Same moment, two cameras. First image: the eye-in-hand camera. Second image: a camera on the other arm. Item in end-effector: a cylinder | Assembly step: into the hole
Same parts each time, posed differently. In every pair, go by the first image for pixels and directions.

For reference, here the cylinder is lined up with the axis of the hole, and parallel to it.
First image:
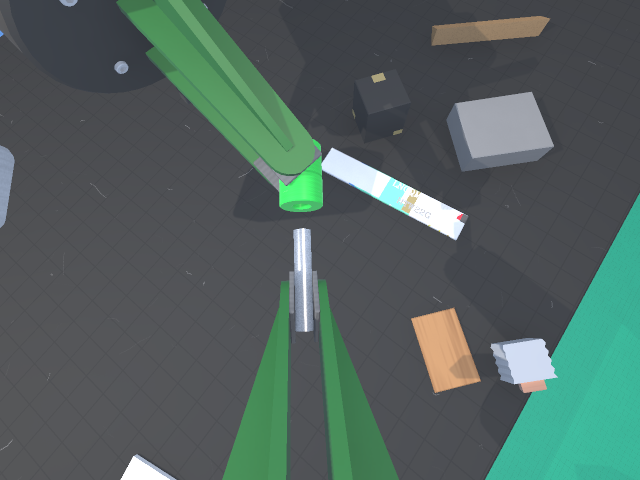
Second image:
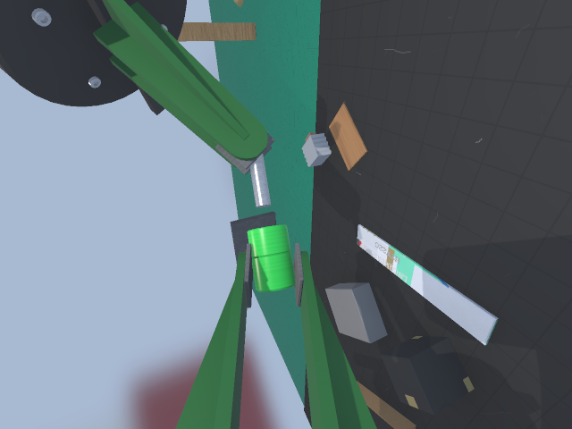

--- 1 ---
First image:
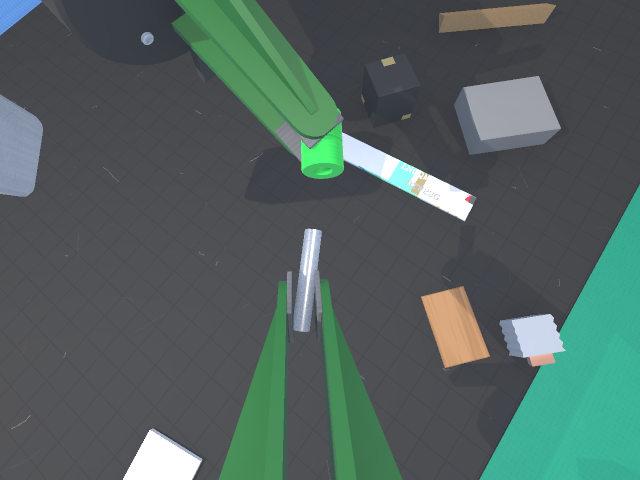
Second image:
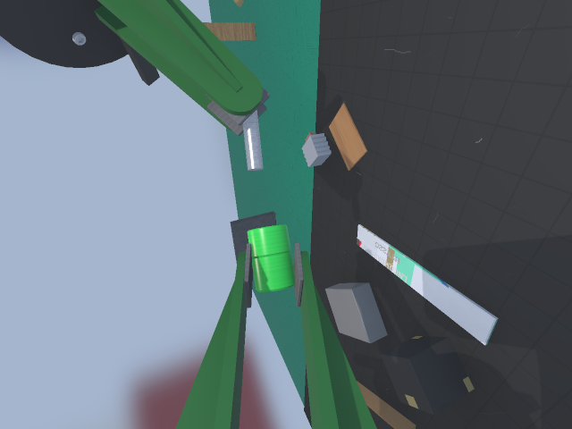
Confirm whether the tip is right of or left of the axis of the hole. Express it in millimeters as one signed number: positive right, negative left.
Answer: -4
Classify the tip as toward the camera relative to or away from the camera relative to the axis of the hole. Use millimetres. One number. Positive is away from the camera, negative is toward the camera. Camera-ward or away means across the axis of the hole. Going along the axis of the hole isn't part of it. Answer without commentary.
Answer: -2
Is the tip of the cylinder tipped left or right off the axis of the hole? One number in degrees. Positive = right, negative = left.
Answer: 9.0
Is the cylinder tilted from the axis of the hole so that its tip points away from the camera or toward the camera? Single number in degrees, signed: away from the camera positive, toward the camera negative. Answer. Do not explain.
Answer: -1.1
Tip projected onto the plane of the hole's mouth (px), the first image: [311, 169]

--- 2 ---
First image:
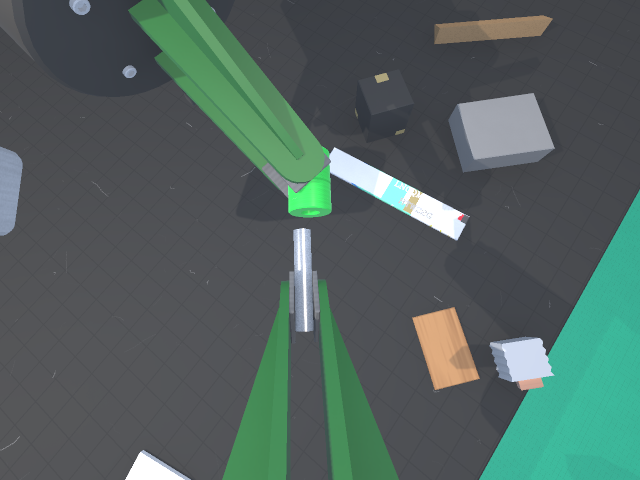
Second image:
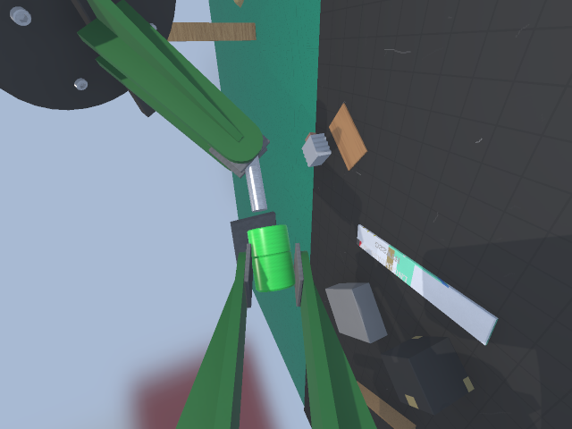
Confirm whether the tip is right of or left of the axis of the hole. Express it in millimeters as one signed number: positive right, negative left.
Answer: -3
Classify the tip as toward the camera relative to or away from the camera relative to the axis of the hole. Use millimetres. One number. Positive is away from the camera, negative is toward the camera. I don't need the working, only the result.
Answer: -2
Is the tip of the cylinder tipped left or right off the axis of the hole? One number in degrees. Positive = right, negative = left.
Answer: -0.1
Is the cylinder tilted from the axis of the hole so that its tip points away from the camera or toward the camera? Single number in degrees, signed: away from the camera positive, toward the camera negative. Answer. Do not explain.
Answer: 0.9
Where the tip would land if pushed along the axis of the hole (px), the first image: [301, 211]

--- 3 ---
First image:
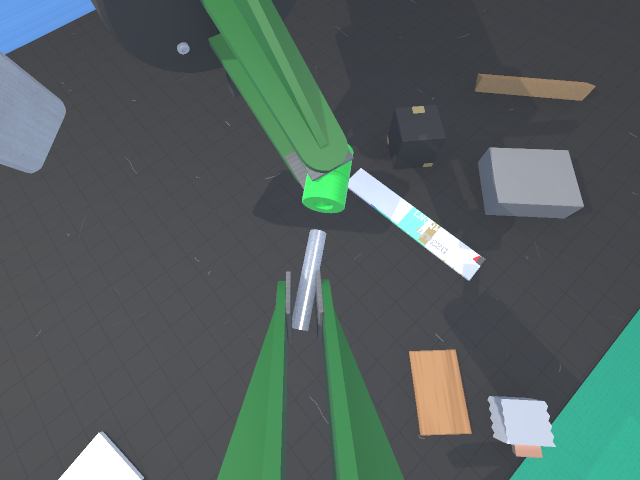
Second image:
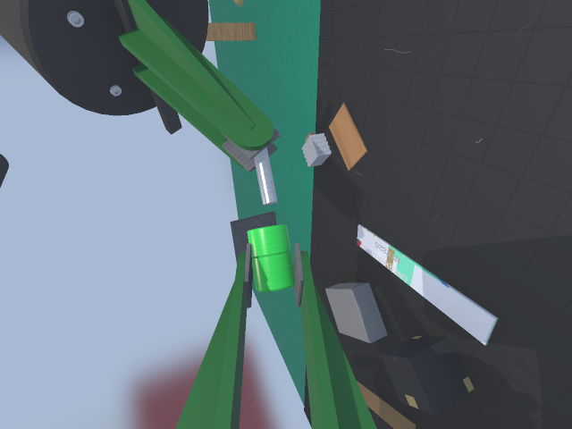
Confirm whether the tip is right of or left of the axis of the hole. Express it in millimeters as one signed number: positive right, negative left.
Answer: 0
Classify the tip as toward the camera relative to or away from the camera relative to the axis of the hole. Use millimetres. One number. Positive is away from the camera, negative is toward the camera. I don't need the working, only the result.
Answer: 3
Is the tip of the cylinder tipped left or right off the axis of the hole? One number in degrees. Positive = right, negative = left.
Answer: 1.0
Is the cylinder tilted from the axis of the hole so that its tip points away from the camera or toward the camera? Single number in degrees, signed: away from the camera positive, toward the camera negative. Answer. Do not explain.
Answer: 2.1
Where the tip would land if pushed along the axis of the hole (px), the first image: [322, 208]

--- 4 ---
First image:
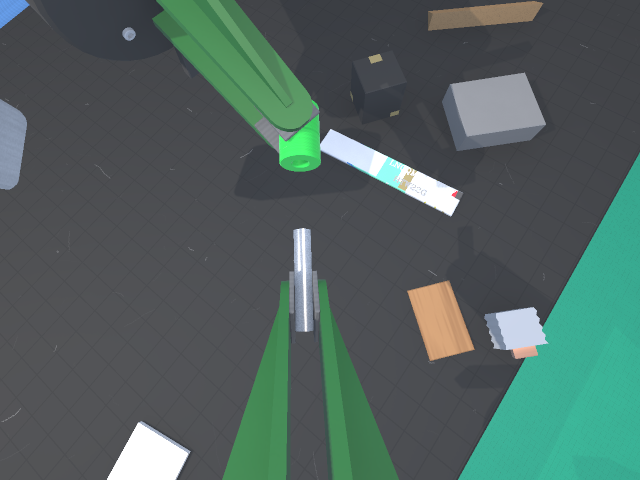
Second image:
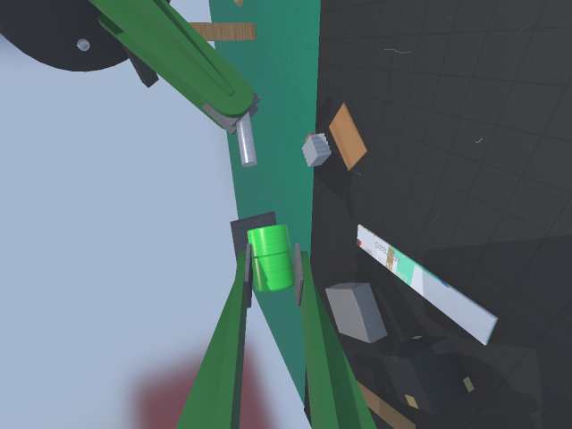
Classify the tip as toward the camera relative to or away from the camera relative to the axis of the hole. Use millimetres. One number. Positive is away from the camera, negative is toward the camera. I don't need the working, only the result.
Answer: -3
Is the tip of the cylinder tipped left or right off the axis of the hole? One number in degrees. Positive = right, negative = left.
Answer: 0.1
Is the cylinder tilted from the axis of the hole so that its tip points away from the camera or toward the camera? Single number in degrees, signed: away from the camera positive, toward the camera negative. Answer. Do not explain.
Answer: 0.0
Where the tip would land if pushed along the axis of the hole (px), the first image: [300, 160]
